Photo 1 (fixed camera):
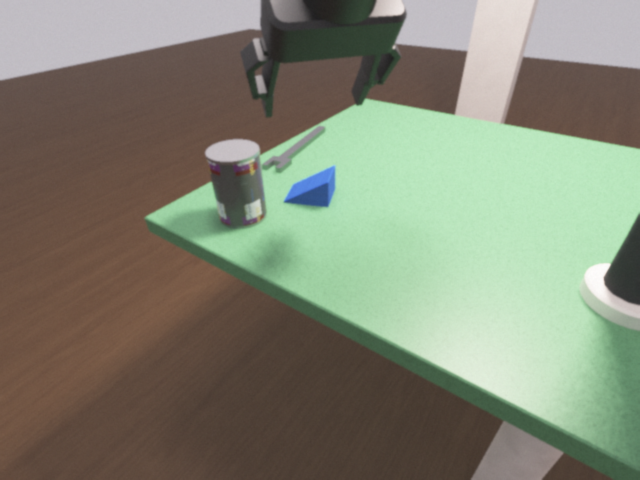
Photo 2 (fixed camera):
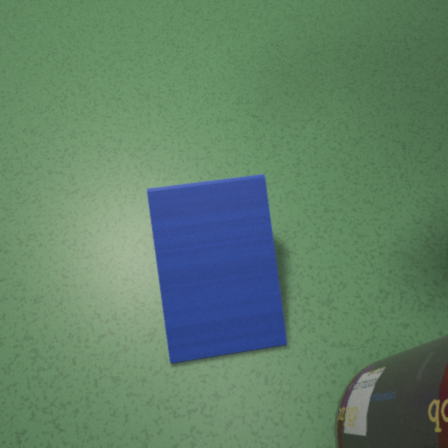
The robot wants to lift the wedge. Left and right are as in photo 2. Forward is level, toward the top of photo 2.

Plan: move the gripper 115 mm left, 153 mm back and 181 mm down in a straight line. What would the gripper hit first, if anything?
The can
